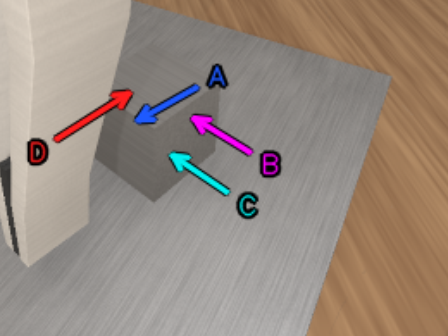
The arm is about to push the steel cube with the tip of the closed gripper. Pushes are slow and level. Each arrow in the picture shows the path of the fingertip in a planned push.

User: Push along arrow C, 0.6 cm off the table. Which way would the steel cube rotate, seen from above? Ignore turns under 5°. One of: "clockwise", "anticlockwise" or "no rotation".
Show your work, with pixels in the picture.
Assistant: The push goes from (226, 192) to (172, 155).
In the picture, it goes mostly left.
The center of mass is at (152, 118). Projected to the push's height, it's at (152, 140).
The push's line passes through the center of mass.
Pushing left, through the center of mass, slides it with almost no turn.
Answer: no rotation
